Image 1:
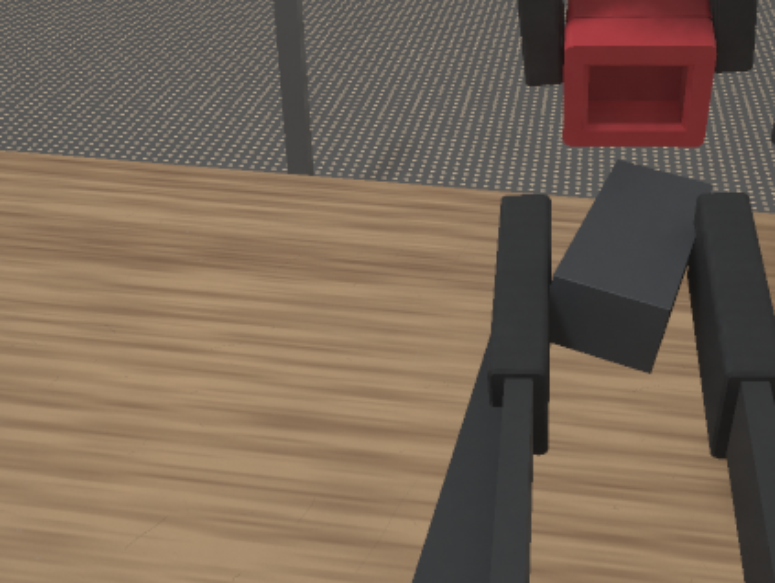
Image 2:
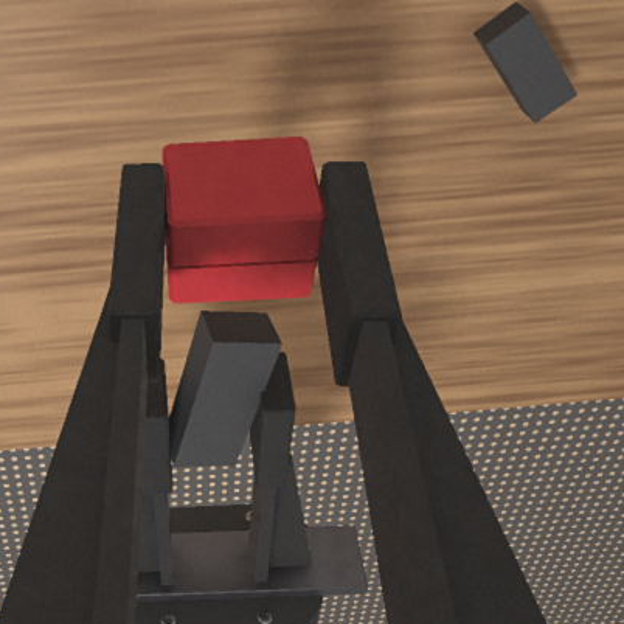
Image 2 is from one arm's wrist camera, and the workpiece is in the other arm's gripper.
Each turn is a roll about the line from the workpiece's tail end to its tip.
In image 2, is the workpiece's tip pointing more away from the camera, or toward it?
toward
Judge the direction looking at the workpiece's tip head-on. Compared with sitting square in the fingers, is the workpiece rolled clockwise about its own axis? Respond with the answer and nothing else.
no
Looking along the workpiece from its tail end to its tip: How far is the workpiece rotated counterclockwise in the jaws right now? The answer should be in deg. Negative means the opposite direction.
-10
